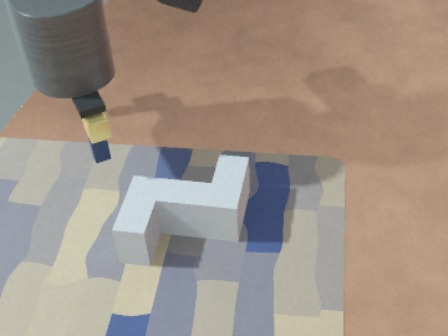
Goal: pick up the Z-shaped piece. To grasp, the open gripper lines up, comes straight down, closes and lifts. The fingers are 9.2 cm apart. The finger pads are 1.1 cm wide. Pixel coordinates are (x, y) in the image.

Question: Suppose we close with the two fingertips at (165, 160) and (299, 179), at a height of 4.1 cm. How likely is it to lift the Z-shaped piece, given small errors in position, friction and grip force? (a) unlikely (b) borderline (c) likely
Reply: a
